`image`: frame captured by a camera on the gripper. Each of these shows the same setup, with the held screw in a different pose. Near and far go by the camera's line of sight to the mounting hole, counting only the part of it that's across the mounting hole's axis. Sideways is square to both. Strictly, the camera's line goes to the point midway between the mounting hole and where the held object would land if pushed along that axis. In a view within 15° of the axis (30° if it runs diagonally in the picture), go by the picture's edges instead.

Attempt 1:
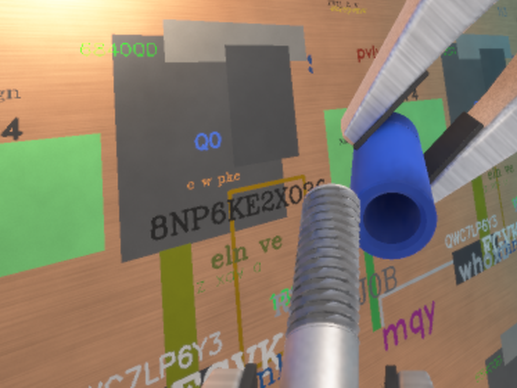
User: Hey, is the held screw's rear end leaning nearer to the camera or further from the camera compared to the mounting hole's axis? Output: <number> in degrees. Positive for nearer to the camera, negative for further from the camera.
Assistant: -19

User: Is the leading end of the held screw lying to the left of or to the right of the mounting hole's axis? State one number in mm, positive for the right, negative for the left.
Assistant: -11.1

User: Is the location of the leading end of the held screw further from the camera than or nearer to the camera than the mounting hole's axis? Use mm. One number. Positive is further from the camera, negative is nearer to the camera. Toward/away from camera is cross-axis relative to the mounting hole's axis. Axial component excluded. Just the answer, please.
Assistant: -8.2
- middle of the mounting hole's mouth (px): (392, 221)

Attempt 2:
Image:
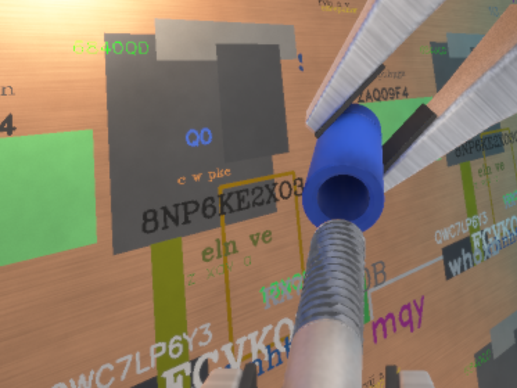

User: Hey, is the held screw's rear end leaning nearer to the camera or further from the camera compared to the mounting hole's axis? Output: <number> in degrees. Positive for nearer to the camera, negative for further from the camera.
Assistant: 0

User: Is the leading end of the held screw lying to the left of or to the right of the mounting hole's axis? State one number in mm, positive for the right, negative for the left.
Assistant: 0.0

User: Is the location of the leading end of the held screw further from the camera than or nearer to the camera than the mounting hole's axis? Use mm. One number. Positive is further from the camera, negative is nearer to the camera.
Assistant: 0.0
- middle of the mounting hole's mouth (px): (343, 201)

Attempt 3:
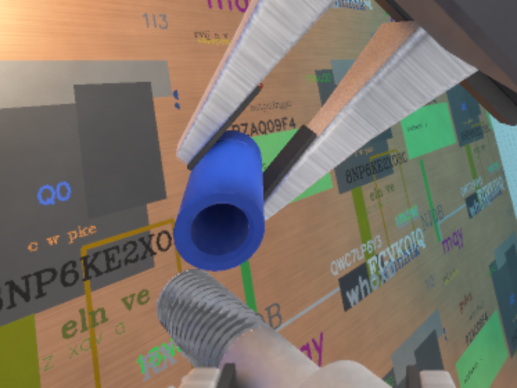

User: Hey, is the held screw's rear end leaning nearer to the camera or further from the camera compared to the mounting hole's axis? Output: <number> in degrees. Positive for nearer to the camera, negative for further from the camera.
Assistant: 14

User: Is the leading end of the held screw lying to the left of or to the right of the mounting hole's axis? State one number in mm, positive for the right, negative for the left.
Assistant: -4.1

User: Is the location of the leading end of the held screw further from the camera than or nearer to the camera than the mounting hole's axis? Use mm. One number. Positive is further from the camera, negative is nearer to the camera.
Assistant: 3.8
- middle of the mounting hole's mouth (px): (219, 232)

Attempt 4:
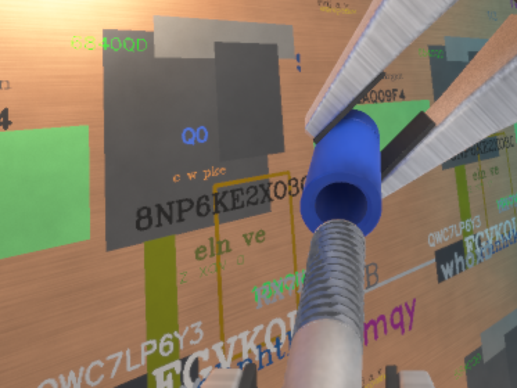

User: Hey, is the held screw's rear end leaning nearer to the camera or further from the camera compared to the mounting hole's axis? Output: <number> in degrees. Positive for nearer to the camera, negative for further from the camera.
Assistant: 0

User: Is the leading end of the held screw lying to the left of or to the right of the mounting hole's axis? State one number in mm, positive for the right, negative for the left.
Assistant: 0.3

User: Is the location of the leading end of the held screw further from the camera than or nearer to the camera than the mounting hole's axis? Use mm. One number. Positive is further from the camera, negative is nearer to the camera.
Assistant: -1.8
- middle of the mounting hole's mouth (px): (340, 208)

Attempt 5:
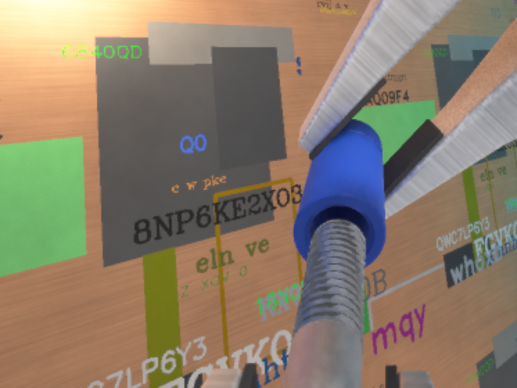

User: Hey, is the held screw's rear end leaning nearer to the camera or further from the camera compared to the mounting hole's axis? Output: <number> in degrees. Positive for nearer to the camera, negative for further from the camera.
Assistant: 0

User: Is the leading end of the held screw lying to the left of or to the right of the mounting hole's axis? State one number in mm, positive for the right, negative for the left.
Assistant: 0.0

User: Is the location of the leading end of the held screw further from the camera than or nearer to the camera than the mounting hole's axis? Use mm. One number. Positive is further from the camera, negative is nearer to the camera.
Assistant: -0.1
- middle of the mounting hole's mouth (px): (339, 235)

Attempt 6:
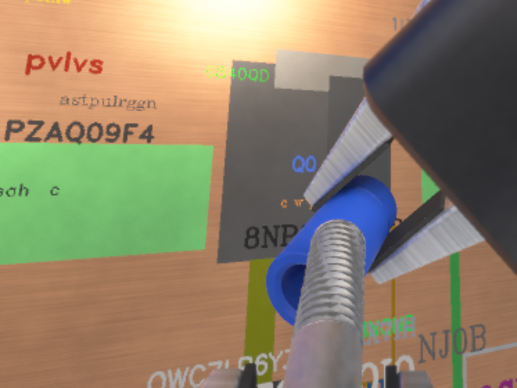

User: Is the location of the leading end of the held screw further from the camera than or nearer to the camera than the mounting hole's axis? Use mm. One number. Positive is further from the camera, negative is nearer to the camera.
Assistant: -16.0
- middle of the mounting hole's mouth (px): (304, 293)

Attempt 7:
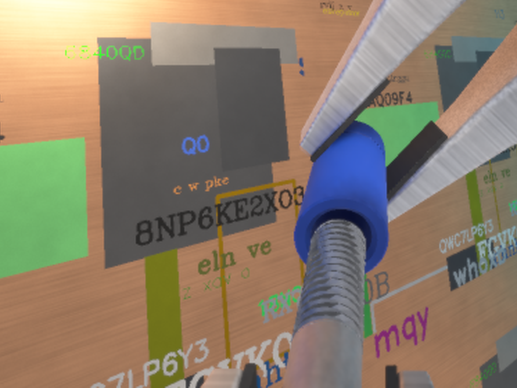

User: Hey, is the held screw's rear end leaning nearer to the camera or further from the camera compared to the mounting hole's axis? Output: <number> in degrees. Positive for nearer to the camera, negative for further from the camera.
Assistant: 0

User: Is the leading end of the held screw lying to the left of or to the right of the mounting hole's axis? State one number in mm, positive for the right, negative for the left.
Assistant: -0.4

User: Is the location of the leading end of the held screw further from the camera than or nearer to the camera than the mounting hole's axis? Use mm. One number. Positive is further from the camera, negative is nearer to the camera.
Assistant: 0.3
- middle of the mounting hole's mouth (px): (341, 239)
